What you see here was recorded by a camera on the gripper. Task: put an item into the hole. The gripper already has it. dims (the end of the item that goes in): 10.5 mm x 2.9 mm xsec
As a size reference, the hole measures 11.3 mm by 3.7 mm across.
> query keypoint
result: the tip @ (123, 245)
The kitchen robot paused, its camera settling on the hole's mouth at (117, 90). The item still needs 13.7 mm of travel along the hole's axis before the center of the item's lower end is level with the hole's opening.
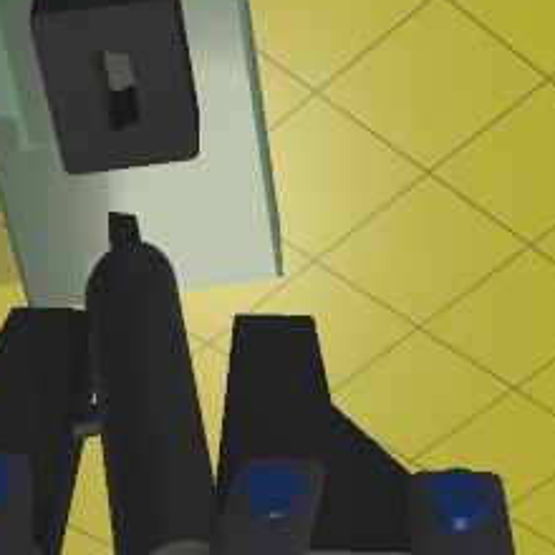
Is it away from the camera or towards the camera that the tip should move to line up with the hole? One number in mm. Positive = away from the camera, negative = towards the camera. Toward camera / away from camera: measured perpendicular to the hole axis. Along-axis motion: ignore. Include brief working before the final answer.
Tip at (123, 245), hole at (117, 90)
Gap along the axis ≈ 13.7 mm
Pushed straight in, it lands at (128, 149)
Its miss has a component of 58.5 px away from the camera
Scale that way ≈ 7.07 px/mm
Offset = 58.5 / 7.07 = 8.3 mm
Answer: -8.3
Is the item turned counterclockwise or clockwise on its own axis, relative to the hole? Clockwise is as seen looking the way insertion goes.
clockwise
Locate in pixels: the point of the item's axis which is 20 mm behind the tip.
(149, 414)
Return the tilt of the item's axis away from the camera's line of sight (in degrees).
47
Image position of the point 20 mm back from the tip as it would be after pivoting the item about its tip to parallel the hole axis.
(113, 418)
